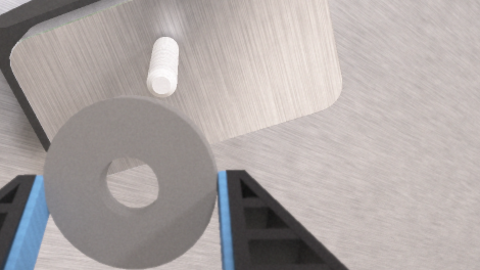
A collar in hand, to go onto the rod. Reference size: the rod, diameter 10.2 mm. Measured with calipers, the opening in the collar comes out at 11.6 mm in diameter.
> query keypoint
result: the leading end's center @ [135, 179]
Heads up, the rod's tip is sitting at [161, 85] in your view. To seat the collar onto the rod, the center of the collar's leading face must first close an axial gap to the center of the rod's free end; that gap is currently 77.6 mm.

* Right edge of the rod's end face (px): [170, 86]
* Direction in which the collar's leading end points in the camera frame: [0.11, -0.26, 0.96]
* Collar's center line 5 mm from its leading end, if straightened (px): [132, 193]
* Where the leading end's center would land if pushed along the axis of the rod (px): [155, 56]
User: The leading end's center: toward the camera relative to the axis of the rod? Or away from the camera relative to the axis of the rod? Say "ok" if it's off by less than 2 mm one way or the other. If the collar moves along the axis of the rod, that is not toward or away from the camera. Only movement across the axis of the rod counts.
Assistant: Toward
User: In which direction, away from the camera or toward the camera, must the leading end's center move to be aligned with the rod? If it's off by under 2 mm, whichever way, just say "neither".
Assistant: Away
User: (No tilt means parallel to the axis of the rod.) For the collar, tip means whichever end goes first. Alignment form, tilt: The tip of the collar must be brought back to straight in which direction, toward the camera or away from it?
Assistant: The tip must be brought back 16.8° toward the camera.
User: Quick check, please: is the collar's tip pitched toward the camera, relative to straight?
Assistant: No
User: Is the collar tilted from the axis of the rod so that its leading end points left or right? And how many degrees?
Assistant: 8.5° right
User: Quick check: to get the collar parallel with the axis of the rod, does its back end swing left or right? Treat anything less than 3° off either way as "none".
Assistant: Right
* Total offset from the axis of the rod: 10.0 mm
